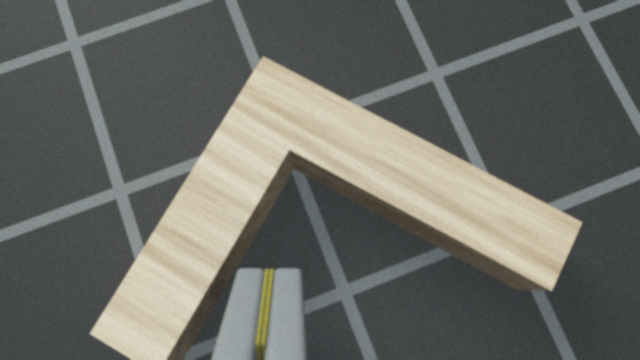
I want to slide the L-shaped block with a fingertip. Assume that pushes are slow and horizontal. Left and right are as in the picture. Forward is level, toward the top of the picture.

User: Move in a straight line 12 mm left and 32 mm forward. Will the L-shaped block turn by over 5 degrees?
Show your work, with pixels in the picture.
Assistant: The push goes from (271, 299) to (219, 150).
In the picture, it goes mostly up.
The center of mass is at (318, 202).
The push's line passes left of the center of mass.
Pushing up, left of the center of mass, turns it clockwise.
Answer: Yes
